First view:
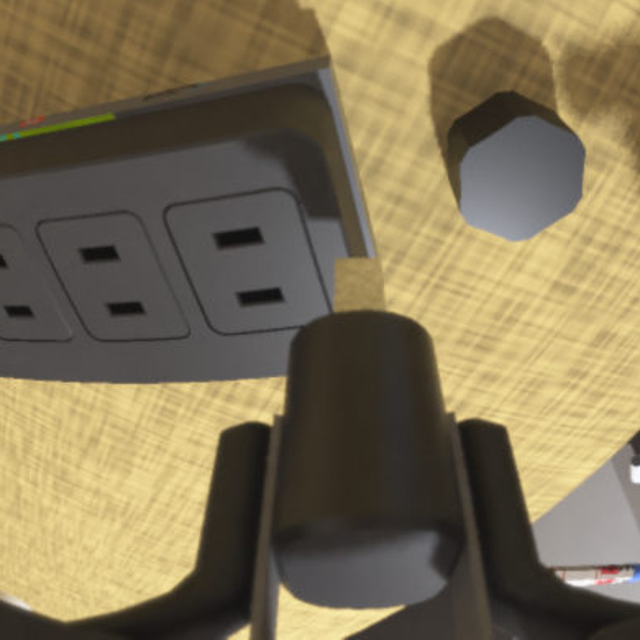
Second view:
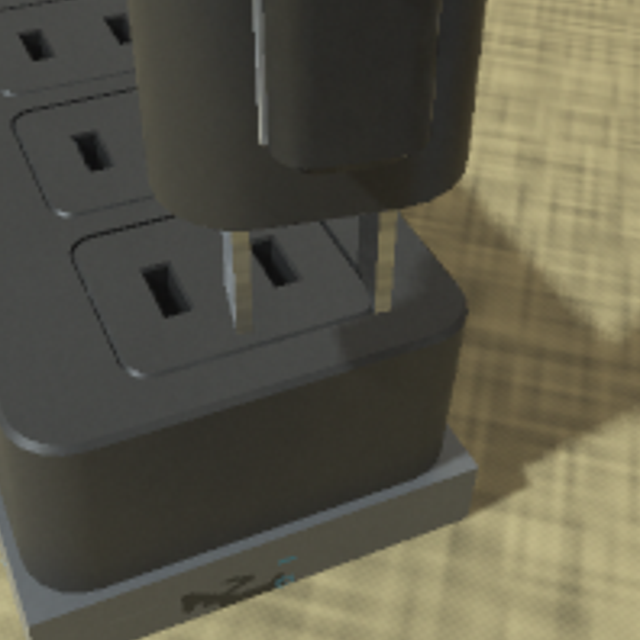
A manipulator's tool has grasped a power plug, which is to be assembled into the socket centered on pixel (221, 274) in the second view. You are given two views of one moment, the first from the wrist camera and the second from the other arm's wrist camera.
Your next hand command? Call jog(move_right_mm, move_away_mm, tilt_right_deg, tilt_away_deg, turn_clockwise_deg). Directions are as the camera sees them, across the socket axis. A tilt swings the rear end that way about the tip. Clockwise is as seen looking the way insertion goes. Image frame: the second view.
jog(-8.7, 16.6, 3, 2, -13)
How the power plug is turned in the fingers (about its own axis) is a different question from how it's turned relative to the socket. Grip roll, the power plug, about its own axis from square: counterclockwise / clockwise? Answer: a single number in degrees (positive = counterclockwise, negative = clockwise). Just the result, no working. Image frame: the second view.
0
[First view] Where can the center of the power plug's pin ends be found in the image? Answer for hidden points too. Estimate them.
(357, 294)
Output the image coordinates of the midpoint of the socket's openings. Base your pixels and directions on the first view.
(249, 269)
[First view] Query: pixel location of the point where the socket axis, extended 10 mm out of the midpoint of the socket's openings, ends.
(239, 306)
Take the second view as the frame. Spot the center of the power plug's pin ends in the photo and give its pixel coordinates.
(306, 301)
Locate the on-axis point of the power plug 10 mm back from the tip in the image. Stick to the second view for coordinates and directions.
(306, 220)
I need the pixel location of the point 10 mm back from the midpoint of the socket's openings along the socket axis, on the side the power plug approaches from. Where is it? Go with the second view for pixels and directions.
(222, 204)
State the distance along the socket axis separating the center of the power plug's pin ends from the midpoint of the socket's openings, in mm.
12 mm
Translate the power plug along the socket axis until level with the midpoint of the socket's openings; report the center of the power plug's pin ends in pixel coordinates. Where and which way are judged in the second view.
(300, 390)
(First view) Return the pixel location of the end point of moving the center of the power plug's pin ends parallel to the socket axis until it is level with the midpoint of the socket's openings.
(356, 247)
